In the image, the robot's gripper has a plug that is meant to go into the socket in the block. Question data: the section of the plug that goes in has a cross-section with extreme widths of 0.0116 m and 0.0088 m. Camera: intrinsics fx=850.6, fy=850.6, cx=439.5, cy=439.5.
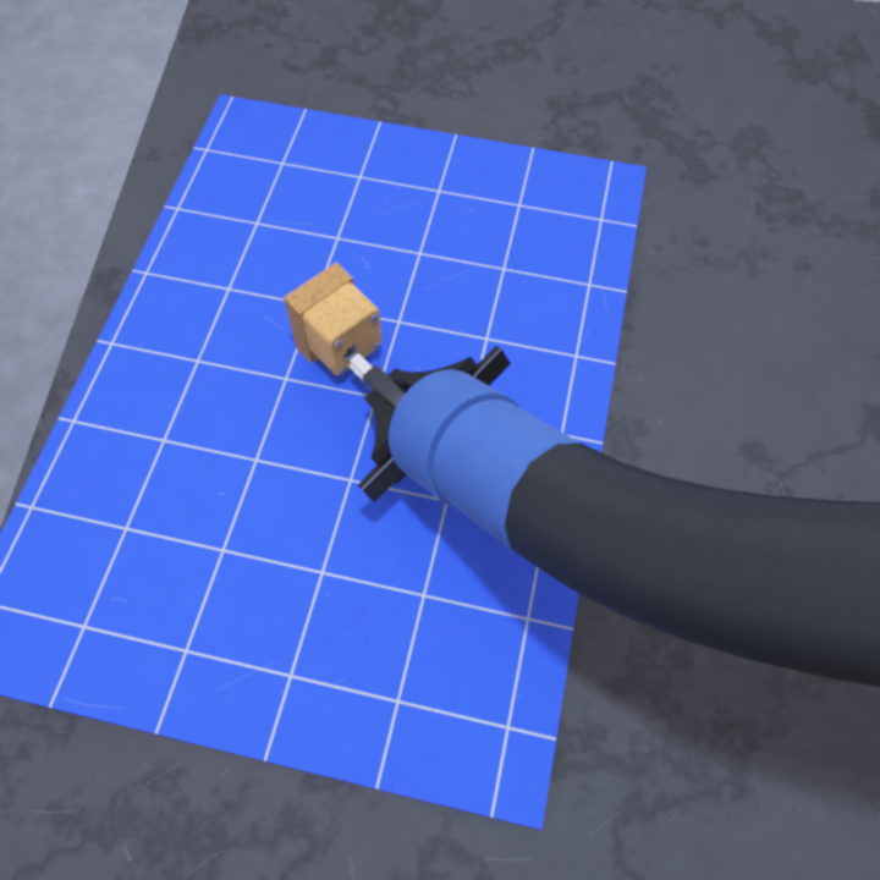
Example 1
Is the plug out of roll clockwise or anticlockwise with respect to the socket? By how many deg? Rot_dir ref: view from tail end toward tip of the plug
Hard to tell from this view: somewhere between 1° anticlockwise and 31° anticlockwise. I'd look again from closer, or from another side.
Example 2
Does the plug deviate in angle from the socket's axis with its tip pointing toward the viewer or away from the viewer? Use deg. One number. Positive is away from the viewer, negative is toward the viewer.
3
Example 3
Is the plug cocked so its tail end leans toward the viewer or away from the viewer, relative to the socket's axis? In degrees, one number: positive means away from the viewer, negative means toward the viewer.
-3
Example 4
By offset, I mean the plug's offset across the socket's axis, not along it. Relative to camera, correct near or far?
Near
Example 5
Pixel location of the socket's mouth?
(351, 352)
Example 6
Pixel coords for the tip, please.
(356, 361)
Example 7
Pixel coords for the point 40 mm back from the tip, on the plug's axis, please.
(398, 402)
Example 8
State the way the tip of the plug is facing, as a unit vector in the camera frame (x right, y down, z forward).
[-0.66, -0.64, 0.39]
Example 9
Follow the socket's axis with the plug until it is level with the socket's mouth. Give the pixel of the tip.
(352, 356)
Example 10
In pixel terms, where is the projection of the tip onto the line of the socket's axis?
(355, 356)
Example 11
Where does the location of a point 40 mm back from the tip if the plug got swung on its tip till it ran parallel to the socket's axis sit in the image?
(399, 404)
